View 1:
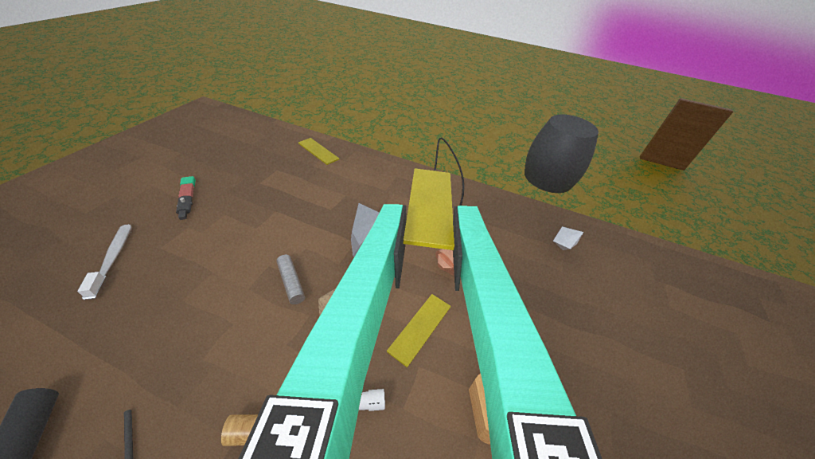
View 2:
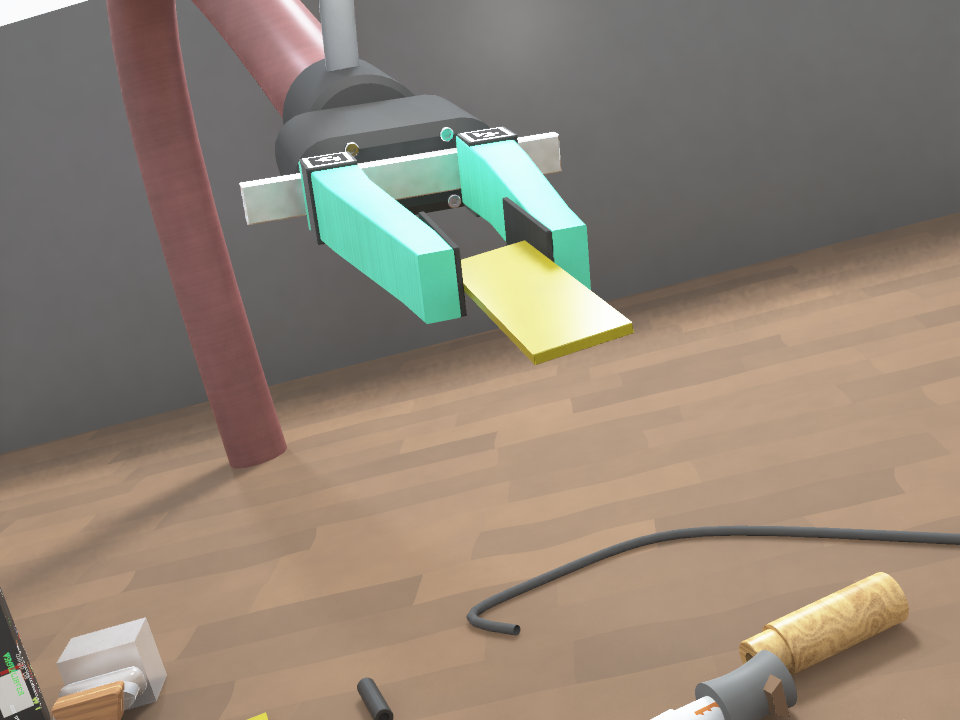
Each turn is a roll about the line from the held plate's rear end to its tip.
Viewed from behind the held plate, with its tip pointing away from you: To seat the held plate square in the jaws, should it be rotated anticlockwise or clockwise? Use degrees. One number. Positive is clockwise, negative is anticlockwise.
-7

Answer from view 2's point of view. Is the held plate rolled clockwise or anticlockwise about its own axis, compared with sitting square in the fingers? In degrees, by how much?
Anticlockwise, 7°

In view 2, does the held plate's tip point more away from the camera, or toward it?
Toward

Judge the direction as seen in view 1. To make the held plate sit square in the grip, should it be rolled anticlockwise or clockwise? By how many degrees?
Anticlockwise, 7°

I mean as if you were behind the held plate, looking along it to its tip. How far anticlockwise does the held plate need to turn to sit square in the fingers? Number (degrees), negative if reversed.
7
